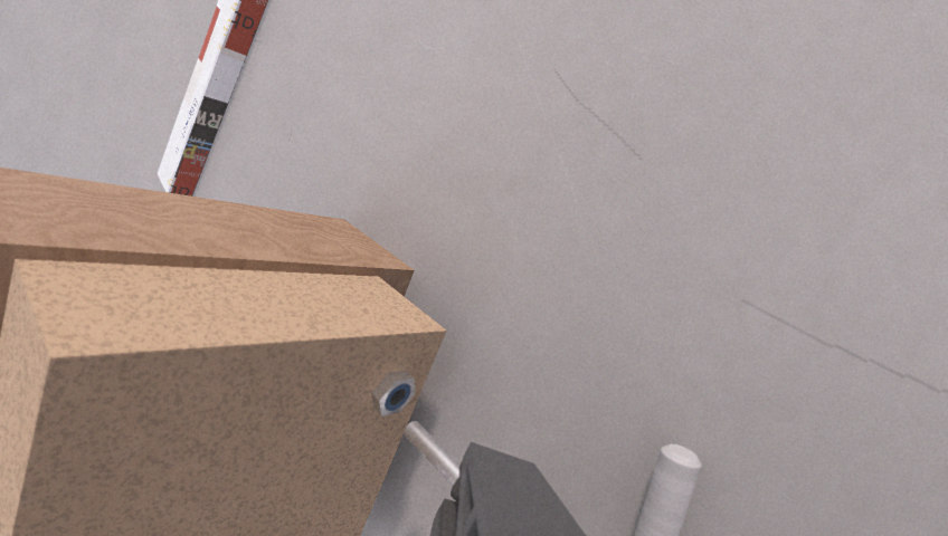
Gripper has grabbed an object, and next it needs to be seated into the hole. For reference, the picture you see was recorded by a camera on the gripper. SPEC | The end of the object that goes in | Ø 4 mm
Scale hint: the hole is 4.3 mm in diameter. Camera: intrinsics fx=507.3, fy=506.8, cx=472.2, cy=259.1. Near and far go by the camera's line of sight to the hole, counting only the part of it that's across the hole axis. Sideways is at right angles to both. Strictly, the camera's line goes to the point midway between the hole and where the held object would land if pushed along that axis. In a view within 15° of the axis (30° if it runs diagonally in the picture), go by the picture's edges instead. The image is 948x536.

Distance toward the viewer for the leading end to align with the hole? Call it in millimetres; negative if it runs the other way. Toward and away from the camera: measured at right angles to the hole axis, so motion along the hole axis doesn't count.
+7.5
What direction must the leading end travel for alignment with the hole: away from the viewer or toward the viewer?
Toward
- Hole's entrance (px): (397, 397)
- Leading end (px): (409, 427)
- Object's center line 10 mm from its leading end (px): (438, 456)
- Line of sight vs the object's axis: 59°
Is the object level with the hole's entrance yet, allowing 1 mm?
No
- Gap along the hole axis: 2.8 mm
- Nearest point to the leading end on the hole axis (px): (405, 404)
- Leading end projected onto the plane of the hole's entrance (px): (401, 419)
